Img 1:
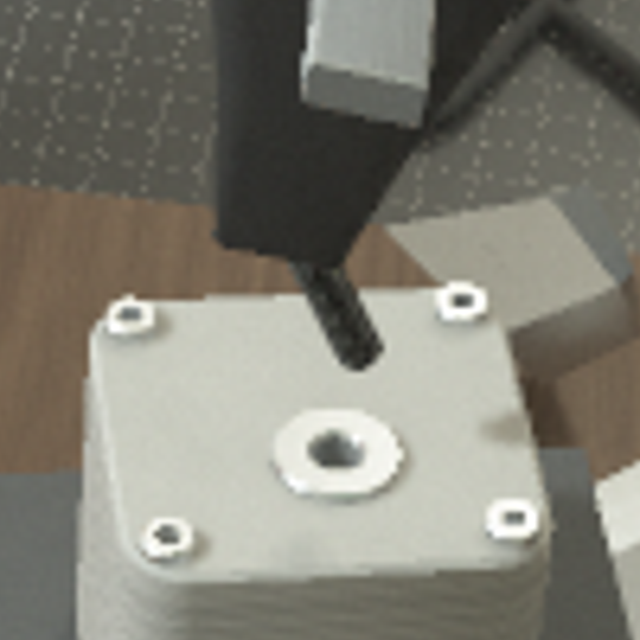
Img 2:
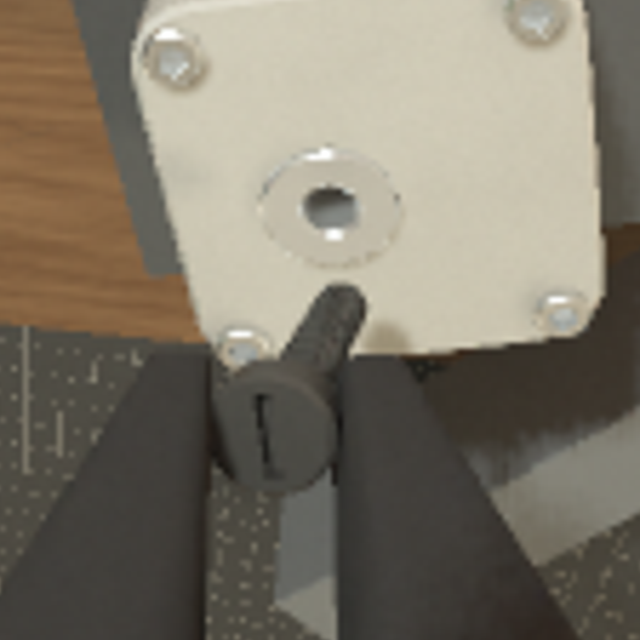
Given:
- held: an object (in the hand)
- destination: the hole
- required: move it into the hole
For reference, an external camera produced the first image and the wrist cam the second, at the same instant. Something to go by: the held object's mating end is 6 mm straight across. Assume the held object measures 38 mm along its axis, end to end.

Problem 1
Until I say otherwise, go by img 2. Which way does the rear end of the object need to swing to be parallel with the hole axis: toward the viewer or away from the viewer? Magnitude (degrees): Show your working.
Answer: Tip at (341, 306)
30 mm back along its center line: (287, 403)
If it were straight, that would be at (333, 511)
The difference has a component of 85.7 px toward the viewer
At about 7.64 px/mm, that's 85.7 / 7.64 = 11.2 mm
Its rear end leans asin(11.2 / 30) = 22° that way, so its tip points away from the viewer
So: 22 deg away
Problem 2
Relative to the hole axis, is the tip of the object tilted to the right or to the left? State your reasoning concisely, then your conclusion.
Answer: Tip at (341, 306)
30 mm back along its center line: (287, 403)
If it were straight, that would be at (333, 511)
The difference has a component of 50.0 px to the left
At about 11.11 px/mm, that's 50.0 / 11.11 = 4.5 mm
Its rear end leans asin(4.5 / 30) = 9° that way, so its tip points to the right
So: Right
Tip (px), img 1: (361, 353)
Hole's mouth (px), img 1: (337, 450)
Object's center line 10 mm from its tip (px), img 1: (335, 302)
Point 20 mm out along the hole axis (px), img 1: (348, 330)
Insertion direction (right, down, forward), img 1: [-0.05, 0.79, 0.62]
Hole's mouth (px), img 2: (330, 212)
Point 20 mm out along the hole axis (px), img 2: (324, 323)
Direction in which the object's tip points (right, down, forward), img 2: [0.23, -0.10, 0.97]
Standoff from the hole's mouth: 14.9 mm
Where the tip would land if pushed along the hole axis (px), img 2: (344, 225)
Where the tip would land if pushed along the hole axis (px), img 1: (353, 442)
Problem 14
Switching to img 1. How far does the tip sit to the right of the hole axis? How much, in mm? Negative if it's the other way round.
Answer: 1.8
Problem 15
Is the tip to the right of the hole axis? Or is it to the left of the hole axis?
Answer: Right
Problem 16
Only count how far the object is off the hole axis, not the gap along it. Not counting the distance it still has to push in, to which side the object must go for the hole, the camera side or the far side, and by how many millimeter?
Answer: To the camera side, 1.8 mm.
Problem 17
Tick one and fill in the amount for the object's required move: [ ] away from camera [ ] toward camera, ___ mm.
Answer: Toward camera, 1.8 mm
